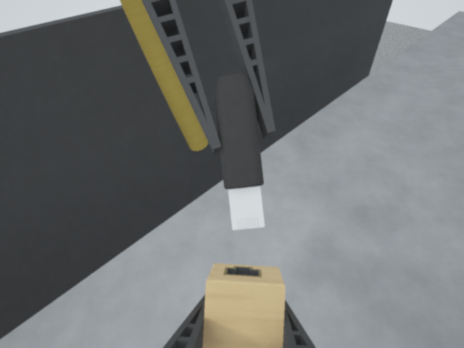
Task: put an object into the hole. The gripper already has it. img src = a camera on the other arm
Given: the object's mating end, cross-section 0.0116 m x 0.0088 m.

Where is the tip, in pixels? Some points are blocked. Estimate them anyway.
(248, 227)
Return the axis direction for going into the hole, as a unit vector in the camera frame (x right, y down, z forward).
[-0.05, 1.00, -0.02]
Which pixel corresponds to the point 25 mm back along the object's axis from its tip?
(241, 160)
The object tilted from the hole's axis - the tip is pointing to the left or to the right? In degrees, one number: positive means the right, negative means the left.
+9
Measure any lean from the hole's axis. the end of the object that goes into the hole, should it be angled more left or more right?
left
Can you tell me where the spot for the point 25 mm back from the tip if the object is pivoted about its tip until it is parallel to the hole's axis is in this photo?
(252, 159)
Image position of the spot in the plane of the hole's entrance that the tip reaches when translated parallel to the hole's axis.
(246, 276)
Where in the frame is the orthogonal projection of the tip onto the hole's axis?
(245, 225)
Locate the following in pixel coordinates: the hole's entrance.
(242, 272)
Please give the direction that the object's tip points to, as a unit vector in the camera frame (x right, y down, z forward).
[0.11, 0.99, -0.03]
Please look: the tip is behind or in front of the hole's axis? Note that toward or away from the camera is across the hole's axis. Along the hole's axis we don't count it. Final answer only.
in front
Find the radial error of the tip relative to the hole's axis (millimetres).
5
